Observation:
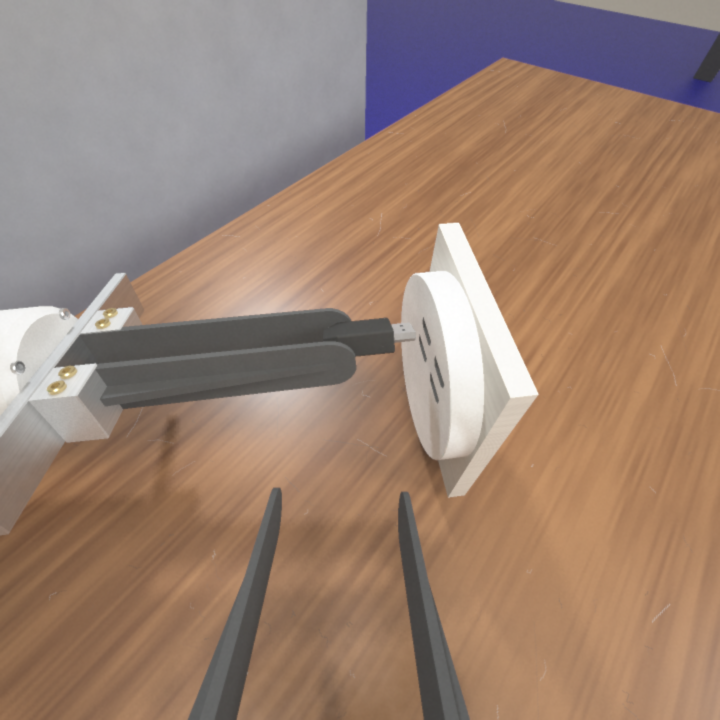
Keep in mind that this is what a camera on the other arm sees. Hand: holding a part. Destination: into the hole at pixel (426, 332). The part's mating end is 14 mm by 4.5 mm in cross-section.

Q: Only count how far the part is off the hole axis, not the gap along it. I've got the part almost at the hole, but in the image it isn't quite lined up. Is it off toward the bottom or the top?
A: top
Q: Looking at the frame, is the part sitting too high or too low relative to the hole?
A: Too high
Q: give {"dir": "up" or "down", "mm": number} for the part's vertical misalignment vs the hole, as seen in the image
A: {"dir": "up", "mm": 0.7}
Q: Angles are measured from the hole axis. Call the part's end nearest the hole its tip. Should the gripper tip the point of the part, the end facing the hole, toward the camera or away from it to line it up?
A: Away from it
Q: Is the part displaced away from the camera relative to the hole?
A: No
